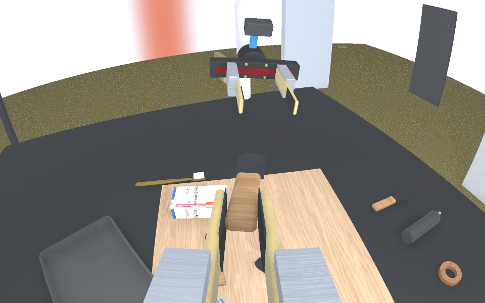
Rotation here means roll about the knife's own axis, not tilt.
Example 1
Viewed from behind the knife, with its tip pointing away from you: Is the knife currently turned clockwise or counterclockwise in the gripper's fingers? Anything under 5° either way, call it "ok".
ok
